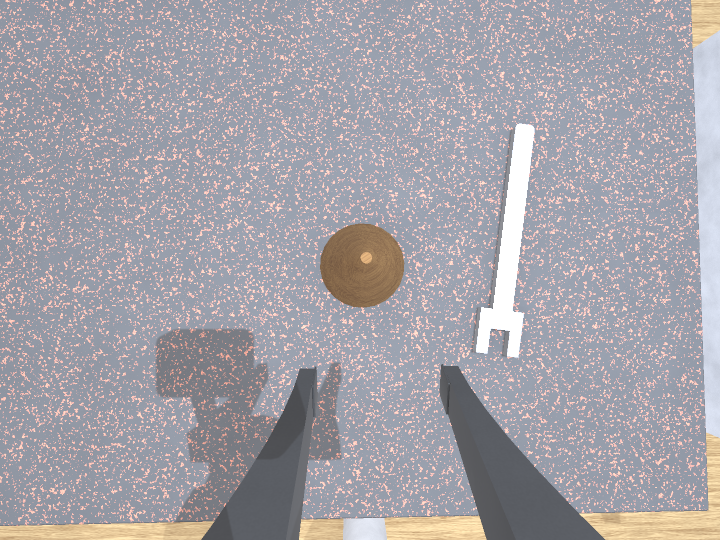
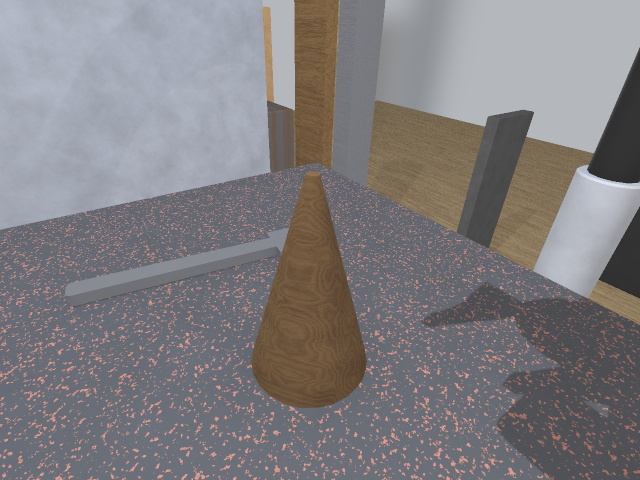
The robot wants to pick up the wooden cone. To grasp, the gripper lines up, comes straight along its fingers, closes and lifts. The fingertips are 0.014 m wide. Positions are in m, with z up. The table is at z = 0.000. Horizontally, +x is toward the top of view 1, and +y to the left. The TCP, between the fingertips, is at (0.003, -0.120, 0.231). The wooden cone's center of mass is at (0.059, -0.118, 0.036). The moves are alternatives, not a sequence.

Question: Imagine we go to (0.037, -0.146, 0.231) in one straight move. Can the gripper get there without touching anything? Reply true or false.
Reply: true

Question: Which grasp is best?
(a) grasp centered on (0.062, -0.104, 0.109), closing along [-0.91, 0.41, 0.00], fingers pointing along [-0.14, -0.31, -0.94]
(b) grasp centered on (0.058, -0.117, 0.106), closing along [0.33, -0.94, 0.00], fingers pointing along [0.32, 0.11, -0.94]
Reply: (b)

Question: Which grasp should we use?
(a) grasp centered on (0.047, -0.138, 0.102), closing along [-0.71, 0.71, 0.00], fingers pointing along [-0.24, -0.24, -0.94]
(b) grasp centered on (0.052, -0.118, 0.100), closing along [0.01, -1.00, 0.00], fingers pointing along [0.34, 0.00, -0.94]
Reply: (b)

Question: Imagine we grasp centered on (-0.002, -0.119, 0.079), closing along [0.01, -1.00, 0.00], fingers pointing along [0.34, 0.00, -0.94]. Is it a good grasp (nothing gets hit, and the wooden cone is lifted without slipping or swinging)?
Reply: No

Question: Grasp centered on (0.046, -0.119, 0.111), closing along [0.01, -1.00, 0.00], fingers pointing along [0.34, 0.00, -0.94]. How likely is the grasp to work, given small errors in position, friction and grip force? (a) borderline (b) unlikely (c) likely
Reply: b

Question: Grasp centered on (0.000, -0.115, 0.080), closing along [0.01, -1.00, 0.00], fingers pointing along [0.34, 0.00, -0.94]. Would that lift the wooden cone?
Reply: No
